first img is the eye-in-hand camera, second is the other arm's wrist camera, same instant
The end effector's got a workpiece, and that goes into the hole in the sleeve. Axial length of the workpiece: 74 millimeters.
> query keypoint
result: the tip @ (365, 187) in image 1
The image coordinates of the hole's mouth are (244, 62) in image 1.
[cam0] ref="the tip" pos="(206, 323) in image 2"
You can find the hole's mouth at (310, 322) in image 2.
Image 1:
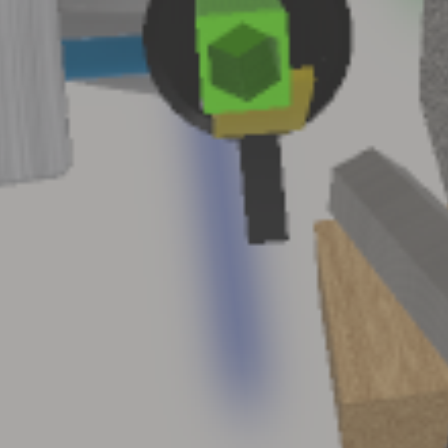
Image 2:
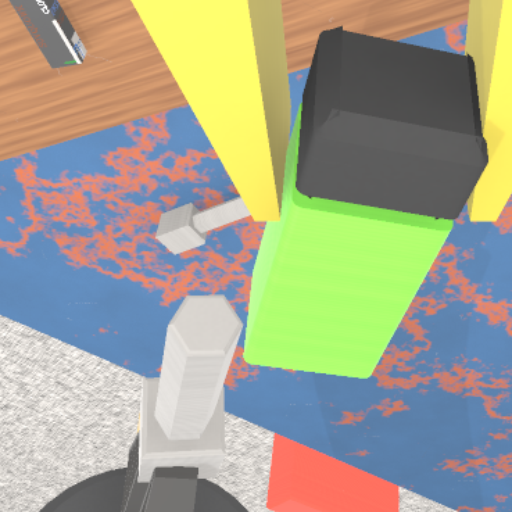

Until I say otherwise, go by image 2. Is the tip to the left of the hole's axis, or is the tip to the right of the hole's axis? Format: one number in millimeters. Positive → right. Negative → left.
-14.5
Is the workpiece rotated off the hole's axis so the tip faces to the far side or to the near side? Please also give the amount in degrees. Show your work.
Tip at (206, 323)
50 mm back along its center line: (184, 413)
If it were straight, that would be at (178, 445)
The difference has a component of 31.5 px to the far side
At about 4.61 px/mm, that's 31.5 / 4.61 = 6.8 mm
Its rear end leans asin(6.8 / 50) = 8° that way, so its tip points to the near side
=> 8° to the near side
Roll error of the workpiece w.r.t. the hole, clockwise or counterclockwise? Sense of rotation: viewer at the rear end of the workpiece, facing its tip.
clockwise
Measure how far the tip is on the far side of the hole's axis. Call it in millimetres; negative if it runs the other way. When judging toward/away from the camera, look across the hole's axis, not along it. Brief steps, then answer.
Image 2: tip at (206, 323), hole at (310, 322)
Image 1: tip at (365, 187), hole at (244, 62)
Let g be the gap along the axis, d the offset away from image 2's camera, and s the offset to the right in image 2
s ≈ -14.5 mm
In image 2 it looks 6.5 mm out along the axis: 0.54 g - 0.84 d - 0.1 s = 6.5
In image 1 it looks 12.1 mm across the axis (right is positive): 1.0 d = 12.1
Solving: g = 28.2 mm, d = 12.1 mm
=> 12.1
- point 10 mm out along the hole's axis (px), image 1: (248, 78)
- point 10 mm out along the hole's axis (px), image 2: (296, 357)
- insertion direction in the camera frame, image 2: [0.26, -0.63, -0.73]
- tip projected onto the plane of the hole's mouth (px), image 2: (229, 222)
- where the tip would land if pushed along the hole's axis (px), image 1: (334, 126)
